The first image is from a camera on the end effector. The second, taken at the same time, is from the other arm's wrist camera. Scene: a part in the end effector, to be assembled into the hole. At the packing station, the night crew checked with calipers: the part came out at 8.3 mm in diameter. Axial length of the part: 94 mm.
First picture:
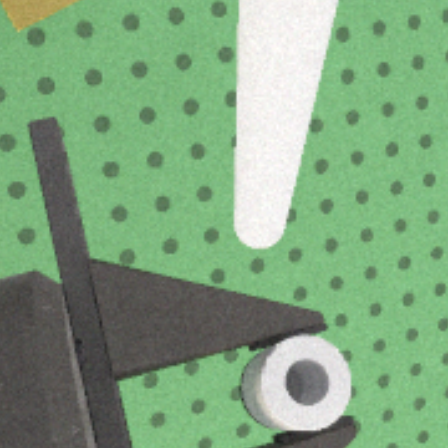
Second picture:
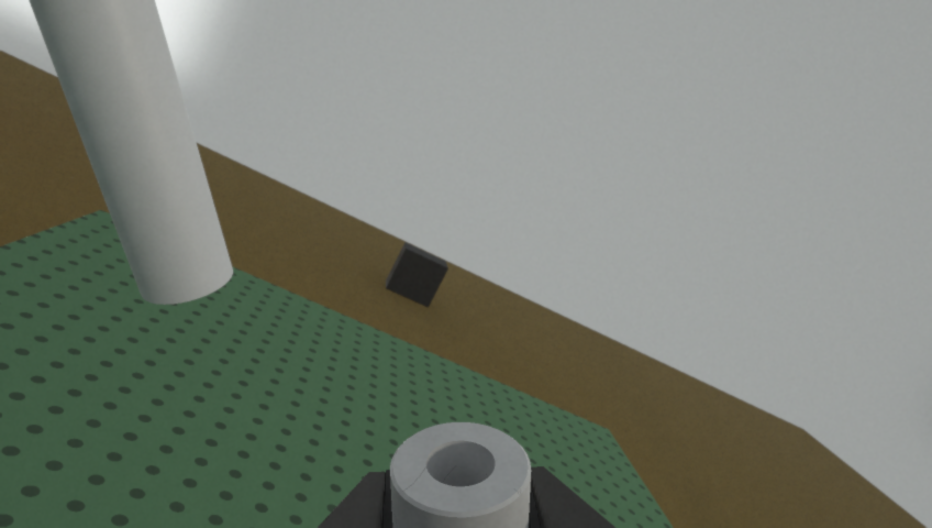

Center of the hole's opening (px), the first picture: (307, 382)
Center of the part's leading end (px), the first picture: (259, 223)
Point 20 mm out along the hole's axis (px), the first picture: (335, 376)
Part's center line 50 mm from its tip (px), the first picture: (276, 85)
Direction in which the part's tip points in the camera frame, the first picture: [-0.02, 0.34, 0.94]
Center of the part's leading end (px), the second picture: (187, 280)
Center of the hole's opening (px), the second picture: (460, 462)
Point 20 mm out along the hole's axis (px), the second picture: (460, 320)
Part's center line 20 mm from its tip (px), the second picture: (115, 64)
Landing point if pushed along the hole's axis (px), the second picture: (228, 518)
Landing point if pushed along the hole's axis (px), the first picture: (232, 258)

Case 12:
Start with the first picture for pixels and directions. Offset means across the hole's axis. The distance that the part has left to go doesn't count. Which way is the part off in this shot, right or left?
It's off to the left.

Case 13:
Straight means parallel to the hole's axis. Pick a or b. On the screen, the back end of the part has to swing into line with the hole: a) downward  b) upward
a

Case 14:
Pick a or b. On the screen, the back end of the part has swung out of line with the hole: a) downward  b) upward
b

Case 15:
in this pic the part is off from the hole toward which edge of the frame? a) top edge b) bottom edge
a
